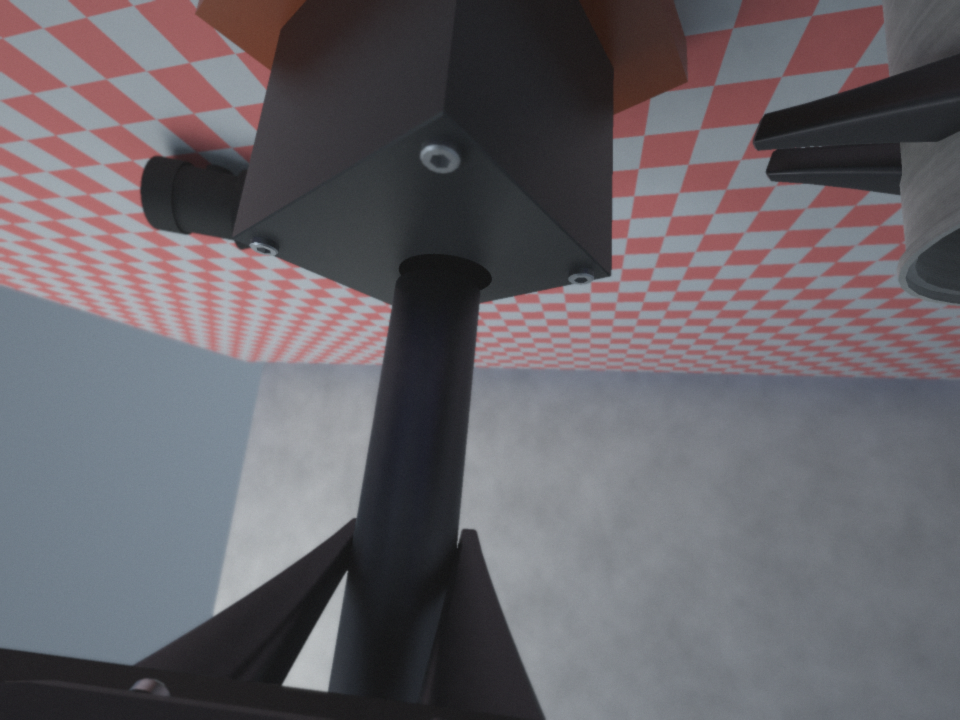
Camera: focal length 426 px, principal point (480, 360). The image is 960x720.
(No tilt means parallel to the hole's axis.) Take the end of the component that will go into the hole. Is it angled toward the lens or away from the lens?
Away from the lens
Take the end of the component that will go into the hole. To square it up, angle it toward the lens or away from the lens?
Toward the lens
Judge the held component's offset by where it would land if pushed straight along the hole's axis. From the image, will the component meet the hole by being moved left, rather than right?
No
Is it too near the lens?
No
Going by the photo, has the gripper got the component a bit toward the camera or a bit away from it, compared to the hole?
A bit away from the camera, 6.9 mm.
